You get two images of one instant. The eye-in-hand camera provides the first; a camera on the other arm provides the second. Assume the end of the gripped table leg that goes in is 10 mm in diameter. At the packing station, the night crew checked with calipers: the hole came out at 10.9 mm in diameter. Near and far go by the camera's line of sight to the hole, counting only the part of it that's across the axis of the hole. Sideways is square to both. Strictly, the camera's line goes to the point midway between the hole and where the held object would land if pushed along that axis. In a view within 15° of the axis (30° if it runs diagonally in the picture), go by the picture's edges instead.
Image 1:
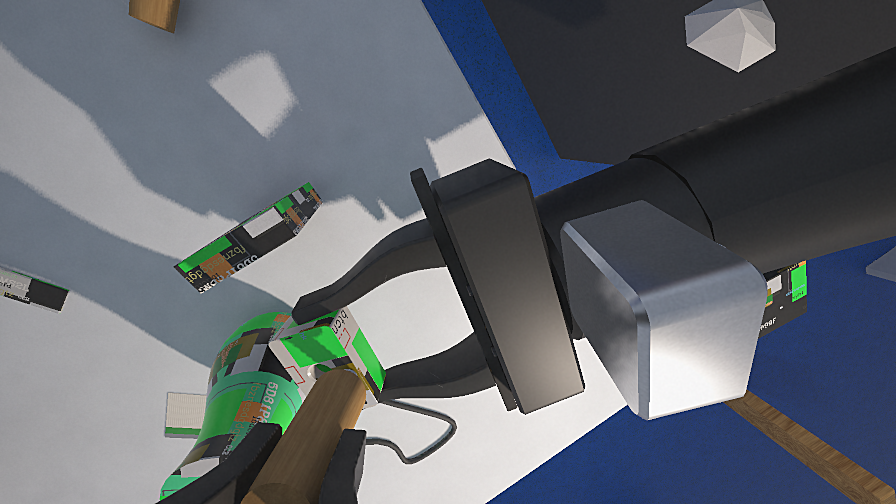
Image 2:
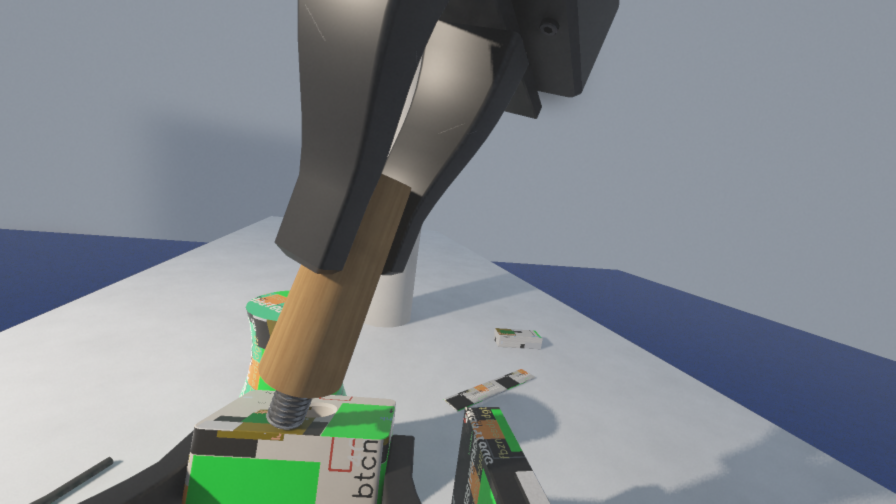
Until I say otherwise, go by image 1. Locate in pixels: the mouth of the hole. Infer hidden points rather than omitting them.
[321, 374]
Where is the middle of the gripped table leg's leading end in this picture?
[347, 379]
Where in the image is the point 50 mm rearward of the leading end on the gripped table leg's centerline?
[306, 458]
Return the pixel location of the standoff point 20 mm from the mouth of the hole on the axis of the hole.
[301, 412]
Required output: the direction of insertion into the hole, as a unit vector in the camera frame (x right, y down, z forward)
[0.06, -0.43, 0.90]
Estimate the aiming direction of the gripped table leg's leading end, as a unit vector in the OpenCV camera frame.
[-0.05, -0.10, 0.99]
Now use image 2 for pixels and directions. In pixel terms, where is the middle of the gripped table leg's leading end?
[285, 417]
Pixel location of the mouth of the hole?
[315, 409]
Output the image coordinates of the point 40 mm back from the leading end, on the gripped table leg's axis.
[337, 282]
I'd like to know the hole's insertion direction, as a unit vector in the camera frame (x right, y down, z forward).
[-0.09, 0.99, -0.11]
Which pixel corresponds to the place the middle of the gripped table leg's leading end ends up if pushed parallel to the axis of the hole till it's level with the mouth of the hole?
[284, 424]
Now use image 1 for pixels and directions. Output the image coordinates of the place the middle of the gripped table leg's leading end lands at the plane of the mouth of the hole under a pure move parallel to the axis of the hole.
[348, 376]
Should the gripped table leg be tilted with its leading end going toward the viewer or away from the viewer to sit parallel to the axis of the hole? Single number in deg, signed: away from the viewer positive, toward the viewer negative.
-20
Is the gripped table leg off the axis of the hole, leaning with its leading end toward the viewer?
No
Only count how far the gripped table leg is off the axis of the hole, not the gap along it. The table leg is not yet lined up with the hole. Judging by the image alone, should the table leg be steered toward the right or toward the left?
Toward the left
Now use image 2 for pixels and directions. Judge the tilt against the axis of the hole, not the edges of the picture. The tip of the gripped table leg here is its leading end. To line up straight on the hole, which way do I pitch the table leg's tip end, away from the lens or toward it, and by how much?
Toward the lens, 17°
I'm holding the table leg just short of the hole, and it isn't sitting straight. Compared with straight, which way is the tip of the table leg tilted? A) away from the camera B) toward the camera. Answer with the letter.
A
